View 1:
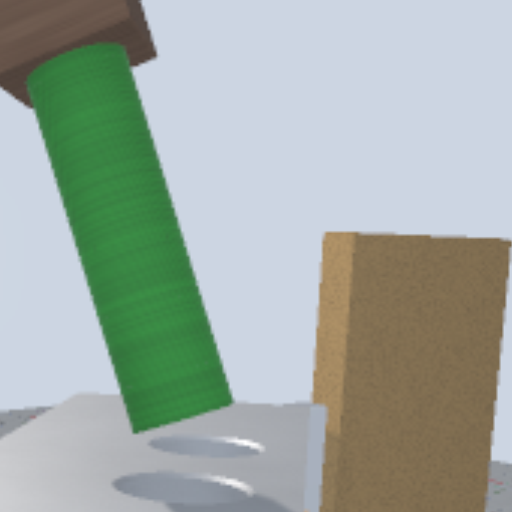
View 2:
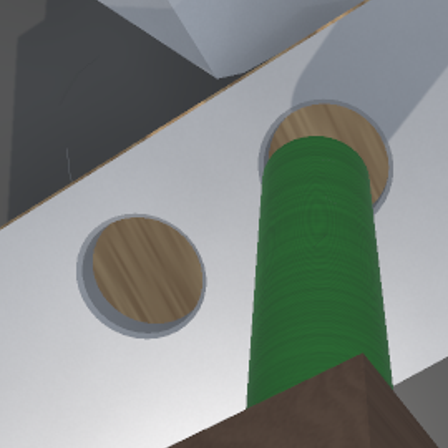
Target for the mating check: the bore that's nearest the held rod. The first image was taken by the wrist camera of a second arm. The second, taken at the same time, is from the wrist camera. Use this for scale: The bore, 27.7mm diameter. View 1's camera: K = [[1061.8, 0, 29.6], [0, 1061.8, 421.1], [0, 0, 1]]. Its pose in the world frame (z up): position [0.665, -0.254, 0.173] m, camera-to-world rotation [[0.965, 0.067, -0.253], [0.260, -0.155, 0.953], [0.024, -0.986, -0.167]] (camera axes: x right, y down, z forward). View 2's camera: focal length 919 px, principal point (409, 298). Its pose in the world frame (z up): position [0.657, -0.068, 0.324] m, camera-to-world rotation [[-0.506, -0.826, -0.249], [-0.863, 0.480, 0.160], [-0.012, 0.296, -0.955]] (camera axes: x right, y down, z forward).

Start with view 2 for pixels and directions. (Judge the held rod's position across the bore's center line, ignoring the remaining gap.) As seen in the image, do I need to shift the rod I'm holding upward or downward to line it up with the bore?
upward

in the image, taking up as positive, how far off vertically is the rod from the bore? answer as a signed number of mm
-1.0 mm

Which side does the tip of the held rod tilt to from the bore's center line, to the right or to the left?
left

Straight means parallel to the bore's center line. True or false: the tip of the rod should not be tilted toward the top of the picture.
True
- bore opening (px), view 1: (182, 487)
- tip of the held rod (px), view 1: (183, 418)
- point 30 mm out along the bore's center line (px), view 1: (189, 346)
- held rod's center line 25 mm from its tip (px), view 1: (148, 305)
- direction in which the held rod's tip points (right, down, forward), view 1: [0.29, 0.96, -0.01]
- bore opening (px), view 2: (325, 168)
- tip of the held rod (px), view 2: (316, 184)
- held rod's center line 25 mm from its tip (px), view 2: (317, 253)
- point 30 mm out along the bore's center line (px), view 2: (309, 193)
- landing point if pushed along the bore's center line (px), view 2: (323, 172)
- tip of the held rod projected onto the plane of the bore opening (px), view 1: (180, 485)
